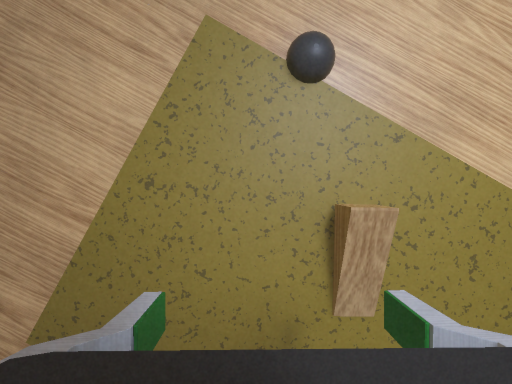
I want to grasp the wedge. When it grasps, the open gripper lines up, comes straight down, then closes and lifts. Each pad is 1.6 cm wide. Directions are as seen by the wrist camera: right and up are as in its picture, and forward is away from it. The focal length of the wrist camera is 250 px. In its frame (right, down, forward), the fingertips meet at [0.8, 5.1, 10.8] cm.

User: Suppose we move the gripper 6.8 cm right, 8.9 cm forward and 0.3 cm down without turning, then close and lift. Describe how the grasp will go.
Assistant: It's held firmly, and lifts cleanly.

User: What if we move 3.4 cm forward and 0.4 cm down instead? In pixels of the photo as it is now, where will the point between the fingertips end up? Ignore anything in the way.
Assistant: [270, 289]

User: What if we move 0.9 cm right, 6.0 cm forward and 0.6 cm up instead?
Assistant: [282, 259]

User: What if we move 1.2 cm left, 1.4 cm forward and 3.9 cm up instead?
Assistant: [249, 215]

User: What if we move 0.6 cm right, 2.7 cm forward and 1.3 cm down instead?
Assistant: [282, 311]

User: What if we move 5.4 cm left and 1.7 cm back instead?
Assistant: [129, 332]

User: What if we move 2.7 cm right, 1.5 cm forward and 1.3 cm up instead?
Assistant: [327, 268]

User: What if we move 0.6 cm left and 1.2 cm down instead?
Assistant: [261, 337]
